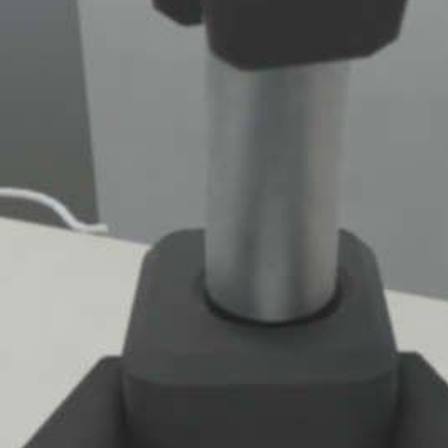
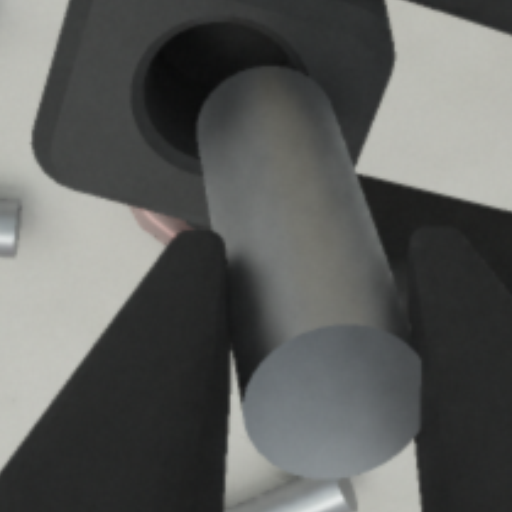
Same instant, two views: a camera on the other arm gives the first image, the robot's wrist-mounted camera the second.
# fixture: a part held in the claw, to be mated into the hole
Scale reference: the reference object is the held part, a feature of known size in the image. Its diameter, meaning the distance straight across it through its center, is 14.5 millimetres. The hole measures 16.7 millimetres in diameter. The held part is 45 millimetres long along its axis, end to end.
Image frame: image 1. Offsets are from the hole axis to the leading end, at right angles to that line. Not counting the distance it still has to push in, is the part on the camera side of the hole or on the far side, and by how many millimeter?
On the camera side, 5 mm.
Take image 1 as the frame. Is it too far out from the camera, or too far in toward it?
Too far in toward the camera, 5 mm.
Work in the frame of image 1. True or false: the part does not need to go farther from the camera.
False
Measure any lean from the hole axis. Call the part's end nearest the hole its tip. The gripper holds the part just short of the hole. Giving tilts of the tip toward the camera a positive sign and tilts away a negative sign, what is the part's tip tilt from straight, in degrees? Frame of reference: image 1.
-6.4°
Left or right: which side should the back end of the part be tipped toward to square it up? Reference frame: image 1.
Left
